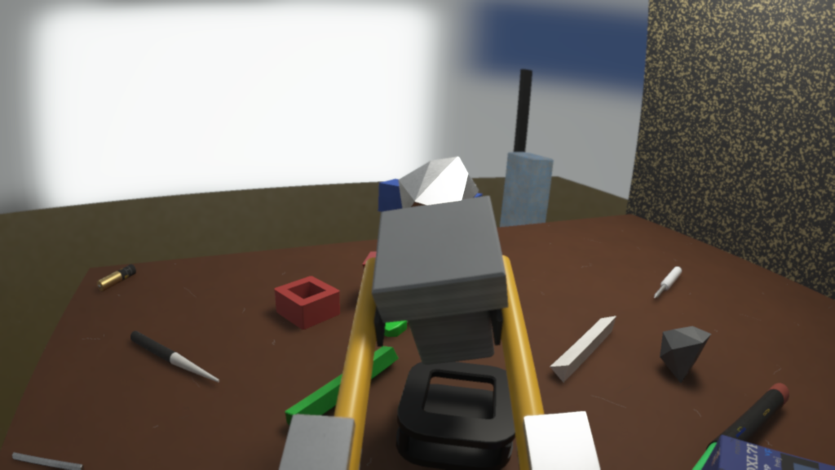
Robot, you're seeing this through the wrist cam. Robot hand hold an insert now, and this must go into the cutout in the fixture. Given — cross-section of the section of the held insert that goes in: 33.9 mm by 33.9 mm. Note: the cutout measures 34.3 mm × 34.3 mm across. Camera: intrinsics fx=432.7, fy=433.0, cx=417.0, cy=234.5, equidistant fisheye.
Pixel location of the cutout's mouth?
(461, 392)

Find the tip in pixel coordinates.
(456, 333)

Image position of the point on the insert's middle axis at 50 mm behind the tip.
(440, 259)

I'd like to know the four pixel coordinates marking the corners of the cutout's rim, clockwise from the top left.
(432, 369), (494, 376), (493, 418), (422, 409)

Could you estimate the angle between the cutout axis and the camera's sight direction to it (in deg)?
51 deg

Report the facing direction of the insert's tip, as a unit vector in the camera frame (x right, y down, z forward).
[0.19, 0.75, 0.63]

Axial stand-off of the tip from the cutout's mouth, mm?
32.9 mm

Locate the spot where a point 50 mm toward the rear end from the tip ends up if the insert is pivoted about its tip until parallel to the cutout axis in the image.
(467, 235)

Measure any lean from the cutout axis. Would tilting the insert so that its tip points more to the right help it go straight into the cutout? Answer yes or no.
no

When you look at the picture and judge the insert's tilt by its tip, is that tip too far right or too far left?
The tip is too far right.

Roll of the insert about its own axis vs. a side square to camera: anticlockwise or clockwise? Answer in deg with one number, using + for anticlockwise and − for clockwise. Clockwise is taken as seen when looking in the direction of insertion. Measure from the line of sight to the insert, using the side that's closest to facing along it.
-7

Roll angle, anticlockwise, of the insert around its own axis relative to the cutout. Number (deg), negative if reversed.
7

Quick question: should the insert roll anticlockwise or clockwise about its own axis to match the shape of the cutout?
Clockwise

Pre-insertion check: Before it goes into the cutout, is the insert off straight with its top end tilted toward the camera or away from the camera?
Its top end is tilted 23° toward the camera.

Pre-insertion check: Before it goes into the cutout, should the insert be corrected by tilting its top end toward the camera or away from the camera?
Its top end should be tilted 23° away from the camera.

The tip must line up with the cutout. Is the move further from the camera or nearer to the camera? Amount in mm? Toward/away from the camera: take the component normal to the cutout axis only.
Nearer, 4.3 mm

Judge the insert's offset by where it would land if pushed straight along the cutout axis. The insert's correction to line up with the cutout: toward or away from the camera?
Toward
